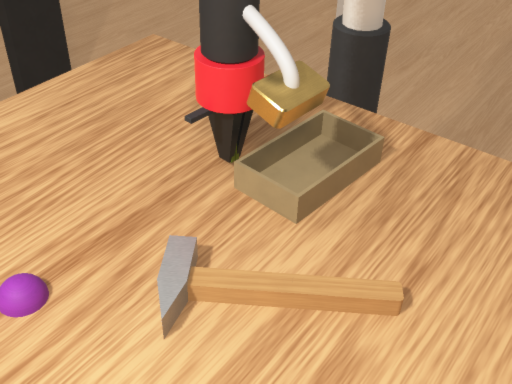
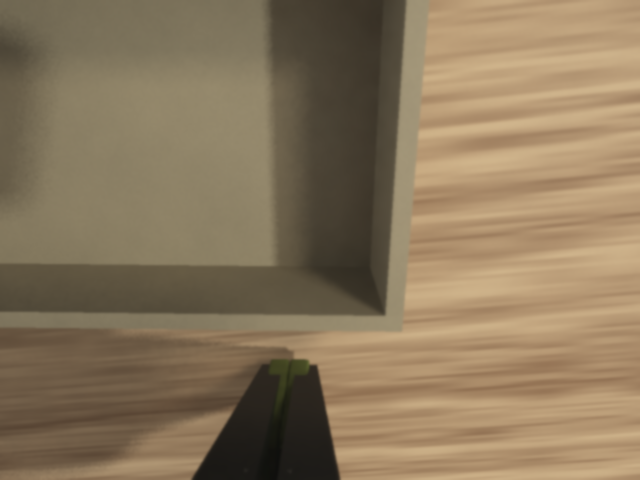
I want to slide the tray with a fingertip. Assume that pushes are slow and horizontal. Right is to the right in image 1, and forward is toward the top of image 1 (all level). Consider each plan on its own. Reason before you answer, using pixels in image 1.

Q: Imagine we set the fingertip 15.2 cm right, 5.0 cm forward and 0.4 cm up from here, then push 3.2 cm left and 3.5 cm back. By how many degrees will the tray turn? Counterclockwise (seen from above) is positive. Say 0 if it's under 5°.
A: Center of mass: (310, 165)
Path: (362, 133) to (338, 149)
Looking along the push, its line passes 0.2 cm left of the center of mass.
That leaves almost no lever to turn it.
Answer: 0

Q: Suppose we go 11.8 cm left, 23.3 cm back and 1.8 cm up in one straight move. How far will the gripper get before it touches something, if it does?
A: Path of the gripper's tip: (229, 157) to (64, 308)
Height above the table: 0.7 cm to 2.5 cm
Nothing is in the way.
Answer: All the way

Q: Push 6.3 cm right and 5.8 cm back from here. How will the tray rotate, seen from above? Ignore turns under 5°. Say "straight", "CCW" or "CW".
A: Center of mass: (310, 165)
Path: (229, 157) to (289, 191)
Looking along the push, its line passes 4.5 cm right of the center of mass.
Pushing on the right turns it counterclockwise.
Answer: CCW

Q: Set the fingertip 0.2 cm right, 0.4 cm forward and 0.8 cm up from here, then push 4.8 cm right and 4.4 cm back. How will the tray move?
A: Center of mass: (310, 165)
Path: (231, 149) to (276, 174)
Looking along the push, its line passes 4.1 cm right of the center of mass.
Pushing on the right turns it counterclockwise.
Answer: It slides, and turns counterclockwise by about 20° (seen from above).

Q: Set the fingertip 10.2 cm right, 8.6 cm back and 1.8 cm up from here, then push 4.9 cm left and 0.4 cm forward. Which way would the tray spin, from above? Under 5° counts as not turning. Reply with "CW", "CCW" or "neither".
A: Center of mass: (310, 165)
Path: (333, 195) to (281, 191)
Looking along the push, its line passes 6.7 cm left of the center of mass.
Pushing on the left turns it clockwise.
Answer: CW
